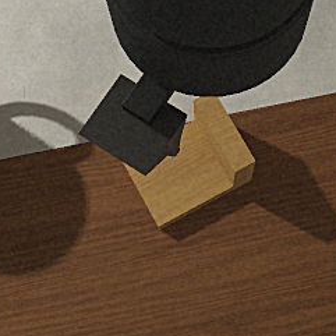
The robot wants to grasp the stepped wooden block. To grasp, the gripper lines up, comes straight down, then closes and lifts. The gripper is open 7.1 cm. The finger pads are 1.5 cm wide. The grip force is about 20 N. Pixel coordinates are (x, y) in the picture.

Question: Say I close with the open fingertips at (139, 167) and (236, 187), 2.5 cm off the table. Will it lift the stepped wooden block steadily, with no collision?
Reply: No
